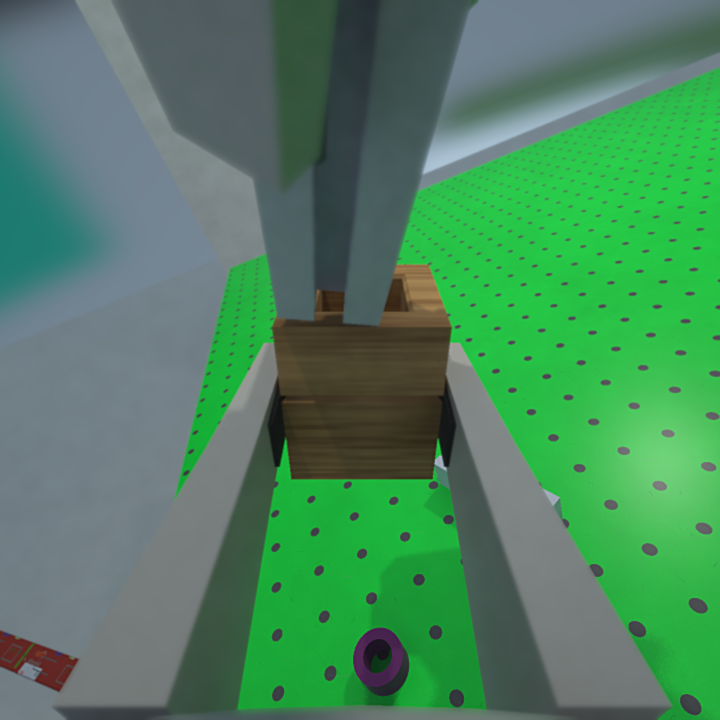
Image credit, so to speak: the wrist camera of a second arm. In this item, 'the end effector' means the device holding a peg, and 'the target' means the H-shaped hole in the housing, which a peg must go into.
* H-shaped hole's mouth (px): (361, 291)
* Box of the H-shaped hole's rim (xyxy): [315, 275, 408, 310]
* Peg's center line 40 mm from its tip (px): (342, 88)
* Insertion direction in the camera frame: [0.00, 0.84, 0.54]
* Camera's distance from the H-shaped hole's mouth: 10.1 cm
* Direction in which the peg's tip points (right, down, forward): [-0.10, 0.39, 0.92]
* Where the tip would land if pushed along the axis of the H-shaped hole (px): (333, 309)

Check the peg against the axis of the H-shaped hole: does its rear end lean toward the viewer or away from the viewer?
Toward

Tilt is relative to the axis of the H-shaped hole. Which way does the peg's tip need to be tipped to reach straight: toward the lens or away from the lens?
Toward the lens, by 34.6°.

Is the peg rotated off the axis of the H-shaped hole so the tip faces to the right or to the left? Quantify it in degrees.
Left, 4.4°

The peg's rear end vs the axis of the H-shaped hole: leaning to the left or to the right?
Right

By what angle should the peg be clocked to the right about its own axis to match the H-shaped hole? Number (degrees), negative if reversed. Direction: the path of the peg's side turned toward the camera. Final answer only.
0.5

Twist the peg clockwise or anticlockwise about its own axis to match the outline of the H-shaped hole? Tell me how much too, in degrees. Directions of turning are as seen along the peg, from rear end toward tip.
Anticlockwise, 0.5°

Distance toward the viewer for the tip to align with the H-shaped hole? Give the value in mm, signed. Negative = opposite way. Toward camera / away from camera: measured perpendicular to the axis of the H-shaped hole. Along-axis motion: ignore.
-9

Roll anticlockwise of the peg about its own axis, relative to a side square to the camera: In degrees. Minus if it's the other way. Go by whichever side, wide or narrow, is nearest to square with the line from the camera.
-1.0
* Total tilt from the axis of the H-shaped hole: 34.9°
